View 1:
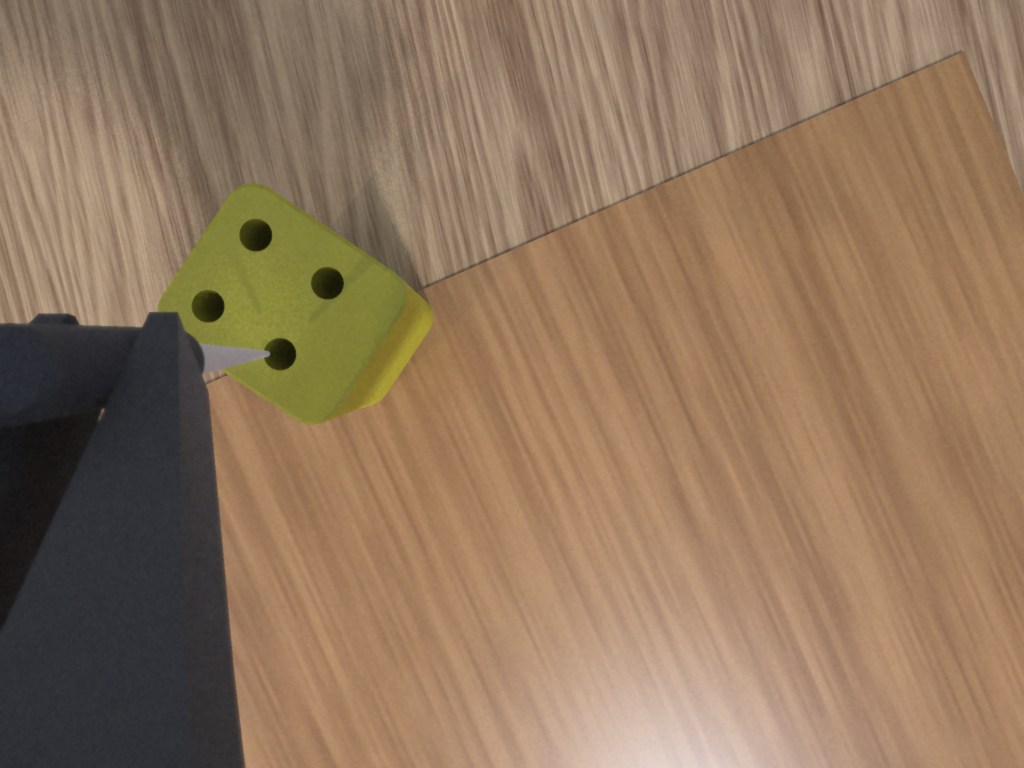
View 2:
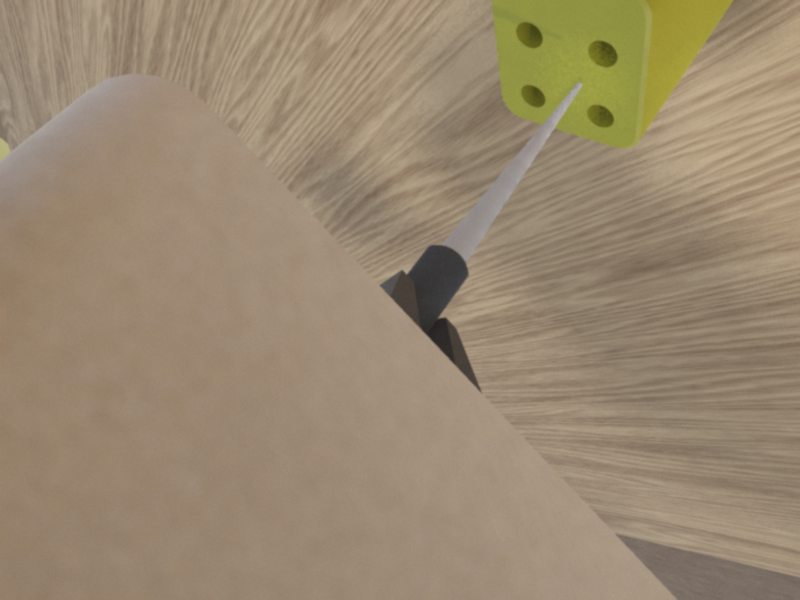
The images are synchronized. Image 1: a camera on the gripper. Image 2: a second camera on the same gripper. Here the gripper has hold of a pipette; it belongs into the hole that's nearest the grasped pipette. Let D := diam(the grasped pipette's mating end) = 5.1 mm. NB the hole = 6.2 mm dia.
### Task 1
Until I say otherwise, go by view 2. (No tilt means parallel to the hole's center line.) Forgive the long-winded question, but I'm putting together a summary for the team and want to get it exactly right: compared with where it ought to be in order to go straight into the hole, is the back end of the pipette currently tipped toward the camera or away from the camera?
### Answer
Toward
